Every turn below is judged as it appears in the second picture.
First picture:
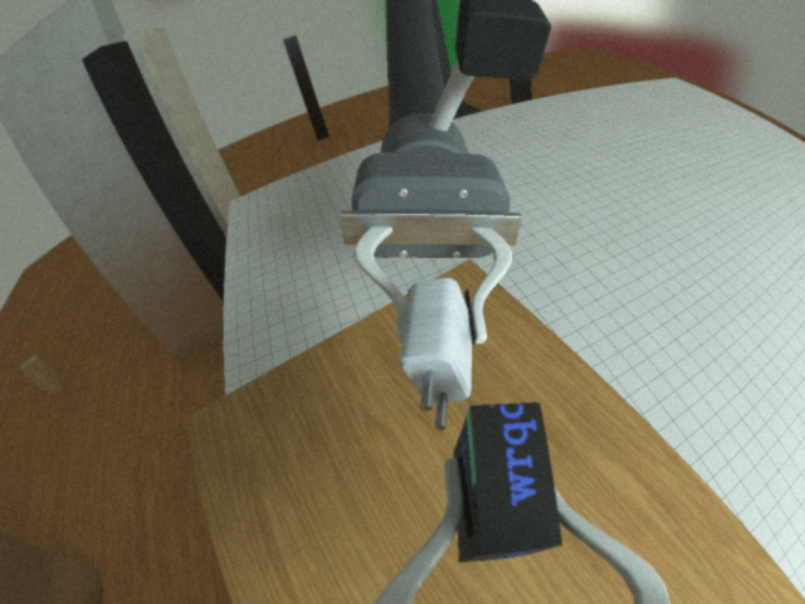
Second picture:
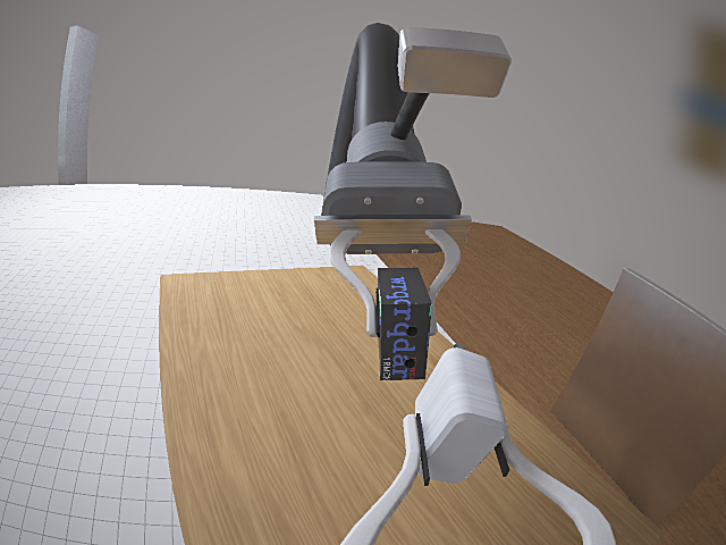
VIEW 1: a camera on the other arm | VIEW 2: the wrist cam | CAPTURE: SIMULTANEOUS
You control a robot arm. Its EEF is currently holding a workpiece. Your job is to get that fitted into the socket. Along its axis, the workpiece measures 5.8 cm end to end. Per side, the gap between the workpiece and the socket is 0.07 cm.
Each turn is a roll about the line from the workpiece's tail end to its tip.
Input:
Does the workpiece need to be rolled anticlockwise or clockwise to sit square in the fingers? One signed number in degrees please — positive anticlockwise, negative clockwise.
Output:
21
